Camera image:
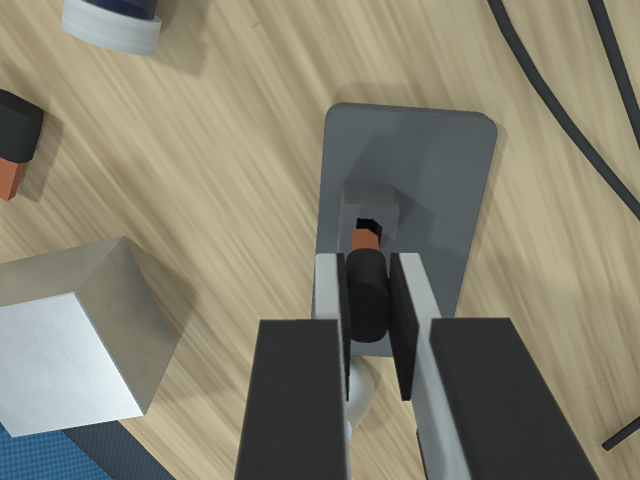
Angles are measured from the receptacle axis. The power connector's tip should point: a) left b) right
a
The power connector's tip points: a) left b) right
b
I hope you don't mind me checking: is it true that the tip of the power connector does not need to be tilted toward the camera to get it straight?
No
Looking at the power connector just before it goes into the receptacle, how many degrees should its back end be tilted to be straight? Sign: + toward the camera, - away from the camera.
-3°
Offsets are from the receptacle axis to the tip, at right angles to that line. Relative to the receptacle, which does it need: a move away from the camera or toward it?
toward
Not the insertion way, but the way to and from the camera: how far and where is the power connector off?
0.9 mm too far from the camera
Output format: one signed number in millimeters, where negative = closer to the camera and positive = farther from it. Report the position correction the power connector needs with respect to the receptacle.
-0.9
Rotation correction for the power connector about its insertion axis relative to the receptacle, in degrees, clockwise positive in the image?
+4
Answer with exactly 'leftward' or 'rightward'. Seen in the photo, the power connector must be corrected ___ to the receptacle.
rightward
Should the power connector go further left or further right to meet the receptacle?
right
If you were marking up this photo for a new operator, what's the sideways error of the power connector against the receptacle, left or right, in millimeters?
Left, 1.4 mm
